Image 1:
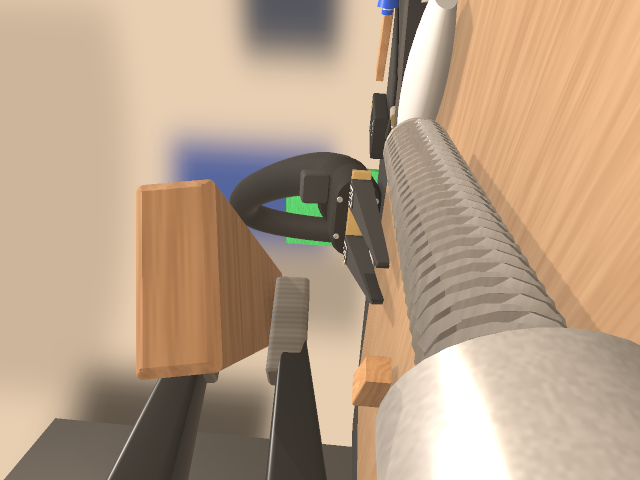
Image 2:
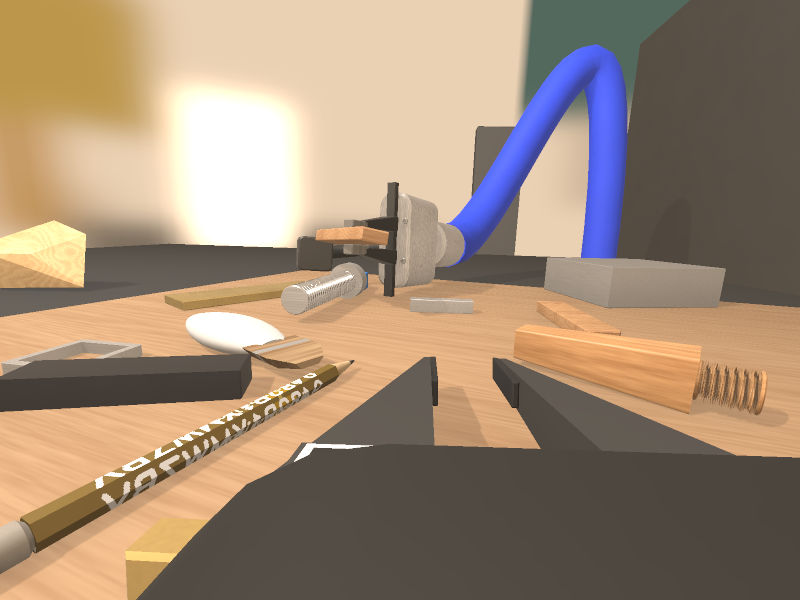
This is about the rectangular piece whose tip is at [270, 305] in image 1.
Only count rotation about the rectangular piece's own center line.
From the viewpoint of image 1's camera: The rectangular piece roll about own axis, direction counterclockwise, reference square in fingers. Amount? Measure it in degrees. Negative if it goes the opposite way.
+7
